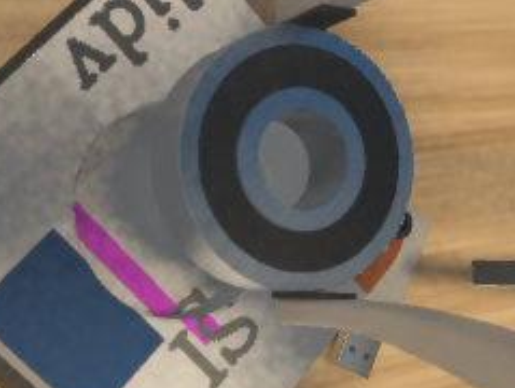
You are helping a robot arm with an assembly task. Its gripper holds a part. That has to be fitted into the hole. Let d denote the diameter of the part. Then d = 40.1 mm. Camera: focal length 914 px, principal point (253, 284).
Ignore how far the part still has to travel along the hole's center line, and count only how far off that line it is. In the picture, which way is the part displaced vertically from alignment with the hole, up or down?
Up
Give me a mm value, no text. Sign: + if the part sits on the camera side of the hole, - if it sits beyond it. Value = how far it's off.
-3.6
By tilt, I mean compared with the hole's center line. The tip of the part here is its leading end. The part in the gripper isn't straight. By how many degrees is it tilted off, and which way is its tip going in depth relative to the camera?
3°, tip away from the camera
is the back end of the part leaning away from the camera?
no
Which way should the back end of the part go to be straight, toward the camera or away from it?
Away from the camera, by 3°.
